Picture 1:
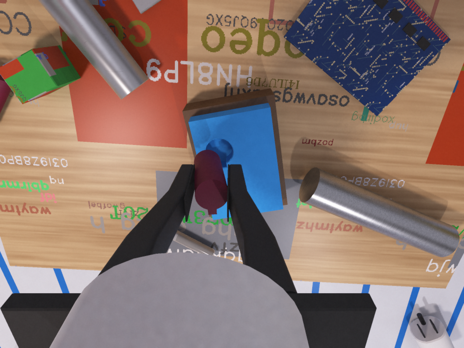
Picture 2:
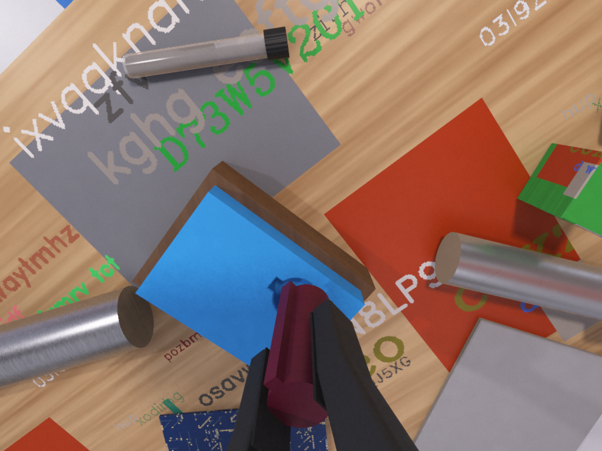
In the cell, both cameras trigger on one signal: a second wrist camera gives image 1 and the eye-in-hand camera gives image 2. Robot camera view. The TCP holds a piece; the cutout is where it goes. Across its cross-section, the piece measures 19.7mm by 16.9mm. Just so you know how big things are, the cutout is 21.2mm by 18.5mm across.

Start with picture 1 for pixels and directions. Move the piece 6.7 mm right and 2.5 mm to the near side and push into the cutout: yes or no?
No. Tilt the piece's back end 7° left and 4° to the far side, pivoting on its tip. Roll it 10° counterclockwise, as seen from its back end. Then make that move, and push it straight in.

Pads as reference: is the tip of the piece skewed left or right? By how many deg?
Left, 7°
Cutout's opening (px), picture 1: [219, 151]
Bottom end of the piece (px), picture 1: [207, 162]
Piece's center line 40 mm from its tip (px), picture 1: [211, 190]
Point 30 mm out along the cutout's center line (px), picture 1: [217, 171]
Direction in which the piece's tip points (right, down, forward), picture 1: [-0.13, -0.39, 0.91]
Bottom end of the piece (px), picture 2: [306, 303]
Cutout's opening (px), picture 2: [295, 299]
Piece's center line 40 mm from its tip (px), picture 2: [300, 389]
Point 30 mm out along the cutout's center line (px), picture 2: [294, 342]
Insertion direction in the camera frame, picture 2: [0.00, -0.30, 0.95]
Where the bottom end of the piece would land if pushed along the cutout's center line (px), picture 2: [306, 286]
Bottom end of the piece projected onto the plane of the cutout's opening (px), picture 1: [208, 153]

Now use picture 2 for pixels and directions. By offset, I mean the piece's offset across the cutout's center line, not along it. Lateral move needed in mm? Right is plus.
-4.2 mm

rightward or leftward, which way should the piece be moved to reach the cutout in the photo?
leftward
